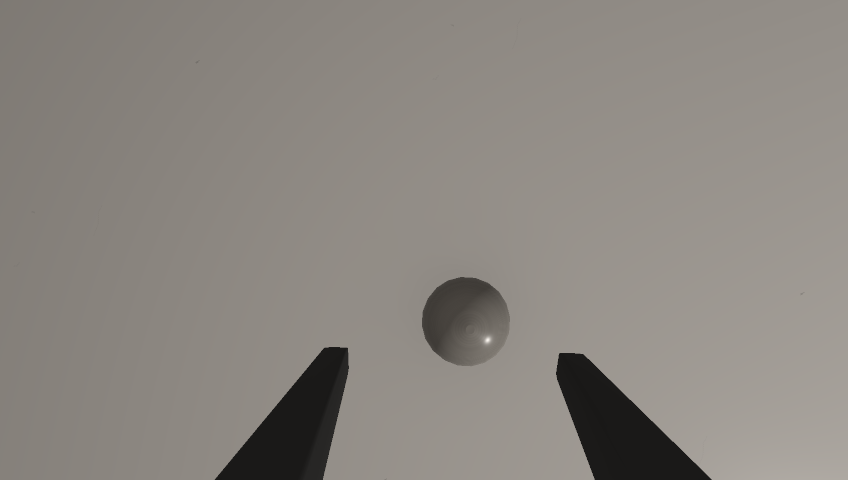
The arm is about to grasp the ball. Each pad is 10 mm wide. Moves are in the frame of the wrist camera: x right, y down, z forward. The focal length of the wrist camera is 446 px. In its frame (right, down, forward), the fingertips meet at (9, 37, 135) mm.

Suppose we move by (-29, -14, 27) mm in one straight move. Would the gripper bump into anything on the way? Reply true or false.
true

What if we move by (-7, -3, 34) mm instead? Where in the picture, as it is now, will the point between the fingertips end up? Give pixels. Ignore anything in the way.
(428, 328)

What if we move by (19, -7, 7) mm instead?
(509, 334)
